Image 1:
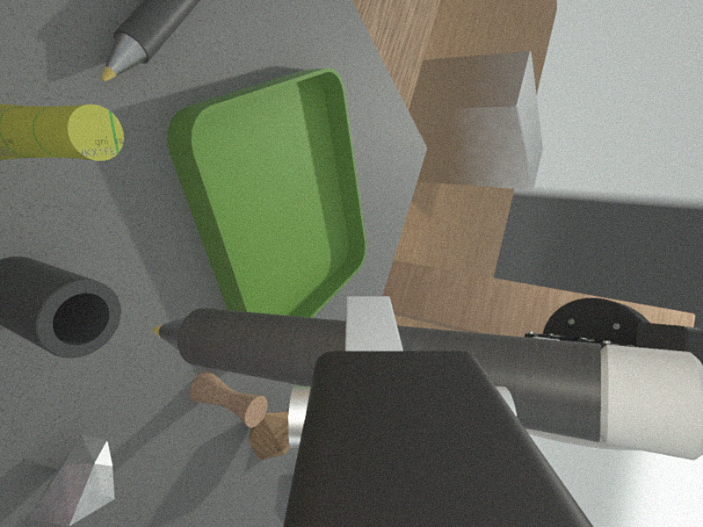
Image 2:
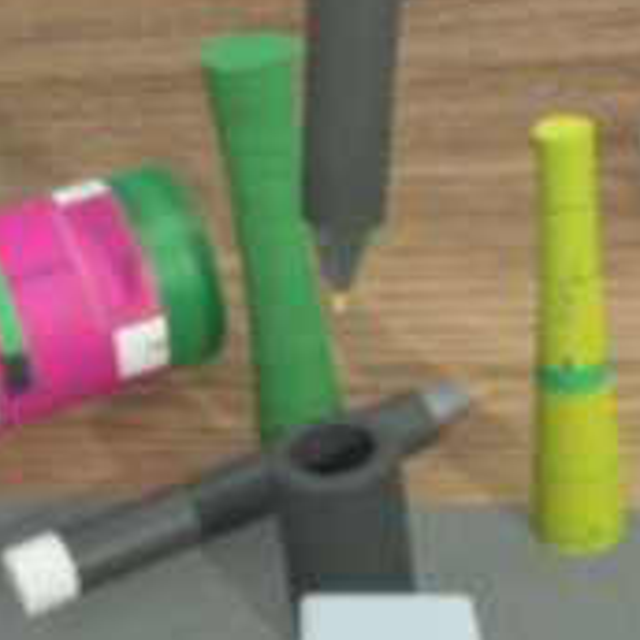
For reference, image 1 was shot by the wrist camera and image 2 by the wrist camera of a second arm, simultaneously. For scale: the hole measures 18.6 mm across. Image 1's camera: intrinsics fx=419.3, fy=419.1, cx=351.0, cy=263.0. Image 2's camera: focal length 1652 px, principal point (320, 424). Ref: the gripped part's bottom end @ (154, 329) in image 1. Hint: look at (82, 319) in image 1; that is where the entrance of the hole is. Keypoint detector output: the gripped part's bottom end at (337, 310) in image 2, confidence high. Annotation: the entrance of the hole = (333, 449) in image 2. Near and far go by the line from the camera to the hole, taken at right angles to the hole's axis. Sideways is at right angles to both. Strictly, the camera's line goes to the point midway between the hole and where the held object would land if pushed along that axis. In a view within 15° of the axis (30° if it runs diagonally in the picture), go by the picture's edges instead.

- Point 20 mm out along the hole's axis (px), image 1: (114, 333)
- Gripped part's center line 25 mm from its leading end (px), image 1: (210, 337)
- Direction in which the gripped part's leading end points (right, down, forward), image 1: [-0.87, -0.01, 0.49]
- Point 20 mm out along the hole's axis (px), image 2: (321, 368)
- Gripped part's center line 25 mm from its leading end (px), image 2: (343, 193)
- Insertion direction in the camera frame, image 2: [0.12, 0.82, 0.55]
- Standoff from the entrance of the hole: 34.7 mm
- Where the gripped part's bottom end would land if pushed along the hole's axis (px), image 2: (356, 456)
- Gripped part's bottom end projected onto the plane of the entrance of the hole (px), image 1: (95, 306)
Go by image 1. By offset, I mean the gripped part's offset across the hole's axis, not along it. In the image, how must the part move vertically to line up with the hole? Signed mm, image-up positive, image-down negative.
-5.7 mm
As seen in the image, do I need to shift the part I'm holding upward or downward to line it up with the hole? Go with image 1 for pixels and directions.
downward
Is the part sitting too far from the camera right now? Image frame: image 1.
Yes
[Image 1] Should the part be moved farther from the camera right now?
No
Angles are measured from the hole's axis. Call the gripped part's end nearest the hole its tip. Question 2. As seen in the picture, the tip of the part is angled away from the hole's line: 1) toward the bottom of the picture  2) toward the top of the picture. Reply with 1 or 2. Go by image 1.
1
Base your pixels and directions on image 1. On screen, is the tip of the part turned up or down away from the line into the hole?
down
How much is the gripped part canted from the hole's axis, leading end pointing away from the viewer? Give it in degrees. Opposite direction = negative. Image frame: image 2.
1
